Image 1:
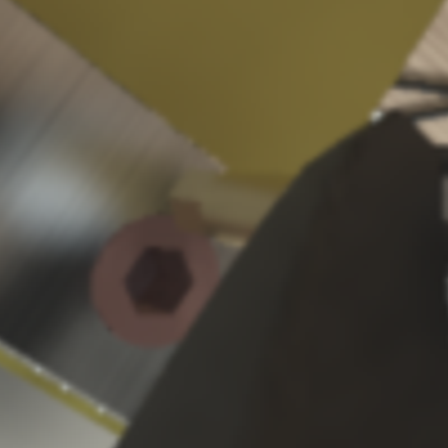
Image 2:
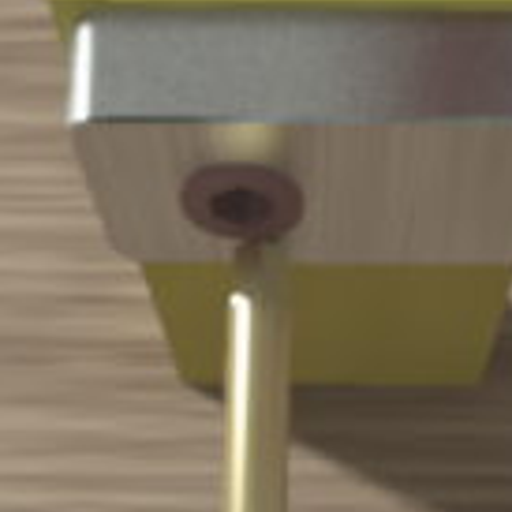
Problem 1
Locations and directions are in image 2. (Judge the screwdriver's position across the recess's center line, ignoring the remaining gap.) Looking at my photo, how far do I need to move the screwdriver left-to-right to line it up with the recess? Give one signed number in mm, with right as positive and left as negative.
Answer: -3.1 mm
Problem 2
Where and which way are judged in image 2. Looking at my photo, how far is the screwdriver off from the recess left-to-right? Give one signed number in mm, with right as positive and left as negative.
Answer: +3.1 mm
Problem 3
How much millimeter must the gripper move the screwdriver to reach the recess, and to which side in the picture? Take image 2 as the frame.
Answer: 3.1 mm to the left
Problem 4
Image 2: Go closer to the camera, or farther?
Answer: Closer.
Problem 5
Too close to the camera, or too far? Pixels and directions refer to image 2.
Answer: Too far.
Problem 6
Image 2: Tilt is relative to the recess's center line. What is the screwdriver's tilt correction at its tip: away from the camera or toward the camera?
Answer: The tip needs 3° away from the camera.
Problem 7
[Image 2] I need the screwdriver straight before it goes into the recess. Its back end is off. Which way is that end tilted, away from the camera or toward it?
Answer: Away from the camera.
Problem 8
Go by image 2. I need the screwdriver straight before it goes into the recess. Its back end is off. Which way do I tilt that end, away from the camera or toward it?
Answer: Toward the camera.
